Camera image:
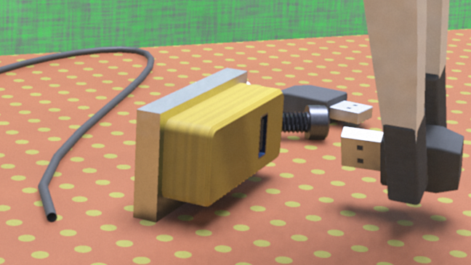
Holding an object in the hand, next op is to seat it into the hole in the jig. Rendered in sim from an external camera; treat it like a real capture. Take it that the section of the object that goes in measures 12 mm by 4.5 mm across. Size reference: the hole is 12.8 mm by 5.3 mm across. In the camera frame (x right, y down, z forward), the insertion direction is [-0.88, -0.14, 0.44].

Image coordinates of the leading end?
[342, 146]
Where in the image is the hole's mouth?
[263, 135]
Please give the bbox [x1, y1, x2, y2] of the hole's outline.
[258, 113, 267, 158]
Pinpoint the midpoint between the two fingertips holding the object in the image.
[418, 165]
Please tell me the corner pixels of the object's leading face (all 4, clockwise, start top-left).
[343, 126], [344, 155], [341, 166], [340, 136]
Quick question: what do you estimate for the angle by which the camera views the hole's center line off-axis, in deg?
70
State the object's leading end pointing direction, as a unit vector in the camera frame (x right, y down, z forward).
[-0.94, -0.12, 0.33]
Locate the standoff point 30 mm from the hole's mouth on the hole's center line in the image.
[358, 153]
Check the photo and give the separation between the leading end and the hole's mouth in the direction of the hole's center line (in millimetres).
25
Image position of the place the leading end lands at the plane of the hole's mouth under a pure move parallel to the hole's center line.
[265, 132]
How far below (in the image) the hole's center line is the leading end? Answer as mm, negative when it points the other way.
-1
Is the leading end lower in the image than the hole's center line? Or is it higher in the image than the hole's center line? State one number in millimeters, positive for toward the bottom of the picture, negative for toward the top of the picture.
-1
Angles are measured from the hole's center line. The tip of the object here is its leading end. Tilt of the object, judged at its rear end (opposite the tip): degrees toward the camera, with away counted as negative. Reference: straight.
-7°
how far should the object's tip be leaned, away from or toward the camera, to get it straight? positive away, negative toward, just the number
+7°
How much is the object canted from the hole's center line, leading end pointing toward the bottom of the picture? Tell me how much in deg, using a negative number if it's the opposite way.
2
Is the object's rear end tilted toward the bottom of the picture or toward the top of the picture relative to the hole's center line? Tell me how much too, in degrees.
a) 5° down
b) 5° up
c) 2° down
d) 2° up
d
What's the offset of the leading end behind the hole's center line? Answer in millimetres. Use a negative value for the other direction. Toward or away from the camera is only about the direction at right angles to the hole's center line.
1
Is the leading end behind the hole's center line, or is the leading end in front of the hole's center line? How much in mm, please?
1 mm behind
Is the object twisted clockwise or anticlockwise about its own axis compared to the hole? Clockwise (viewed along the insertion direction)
anticlockwise
